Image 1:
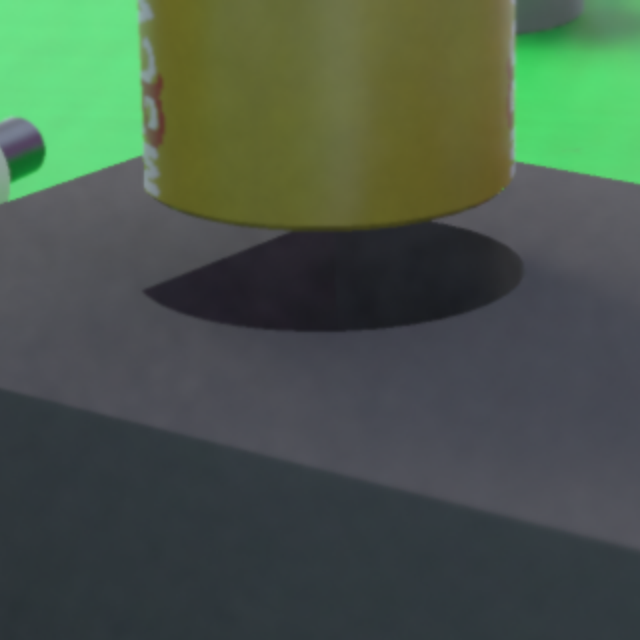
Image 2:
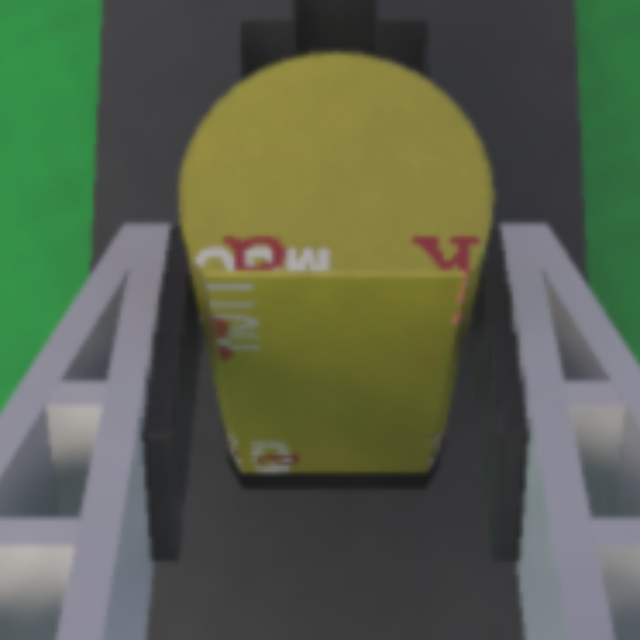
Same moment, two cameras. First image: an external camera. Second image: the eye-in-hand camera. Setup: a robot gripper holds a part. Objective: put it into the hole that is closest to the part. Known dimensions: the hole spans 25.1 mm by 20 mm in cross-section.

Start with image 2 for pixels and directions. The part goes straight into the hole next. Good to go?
Yes. It's lined up and straight, so guide it straight in.
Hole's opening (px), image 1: (330, 270)
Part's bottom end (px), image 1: (326, 177)
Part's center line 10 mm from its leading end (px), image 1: (323, 24)
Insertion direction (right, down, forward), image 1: [0.01, 0.93, 0.38]
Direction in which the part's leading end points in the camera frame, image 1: [0.00, 0.92, 0.38]
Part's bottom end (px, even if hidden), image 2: (334, 411)
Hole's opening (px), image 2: (334, 424)
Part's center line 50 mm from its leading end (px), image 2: (335, 254)
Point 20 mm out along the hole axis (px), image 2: (334, 375)
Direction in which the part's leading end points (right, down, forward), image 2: [0.00, 0.32, 0.95]
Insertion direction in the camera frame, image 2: [0.00, 0.32, 0.95]
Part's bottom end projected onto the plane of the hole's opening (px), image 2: (334, 425)
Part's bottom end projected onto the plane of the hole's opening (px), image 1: (328, 269)
